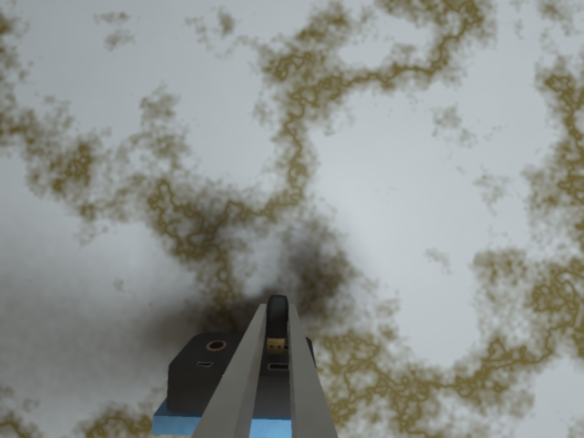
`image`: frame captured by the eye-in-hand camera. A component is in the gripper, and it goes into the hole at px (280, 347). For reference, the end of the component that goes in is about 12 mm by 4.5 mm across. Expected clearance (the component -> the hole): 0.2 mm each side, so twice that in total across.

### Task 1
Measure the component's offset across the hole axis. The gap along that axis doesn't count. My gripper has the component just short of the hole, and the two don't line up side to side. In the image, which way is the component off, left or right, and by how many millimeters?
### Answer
Left, 3.9 mm
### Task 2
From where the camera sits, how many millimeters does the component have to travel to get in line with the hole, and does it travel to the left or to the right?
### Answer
3.9 mm, to the right
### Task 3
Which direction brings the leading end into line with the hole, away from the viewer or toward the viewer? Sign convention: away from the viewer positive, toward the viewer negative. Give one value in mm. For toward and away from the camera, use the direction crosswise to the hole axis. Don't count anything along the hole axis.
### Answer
11.5
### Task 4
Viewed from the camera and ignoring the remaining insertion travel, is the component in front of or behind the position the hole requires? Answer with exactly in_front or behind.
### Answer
in_front
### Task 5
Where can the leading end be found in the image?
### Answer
(275, 353)
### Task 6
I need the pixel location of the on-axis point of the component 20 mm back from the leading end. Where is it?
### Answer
(276, 324)
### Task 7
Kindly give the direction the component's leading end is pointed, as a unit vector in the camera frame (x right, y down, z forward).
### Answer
[-0.06, 1.00, -0.04]
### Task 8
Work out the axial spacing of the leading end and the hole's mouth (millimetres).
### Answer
2.4
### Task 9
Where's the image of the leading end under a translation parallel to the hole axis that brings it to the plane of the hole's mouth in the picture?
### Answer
(275, 356)
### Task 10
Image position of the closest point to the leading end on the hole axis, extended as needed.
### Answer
(280, 344)
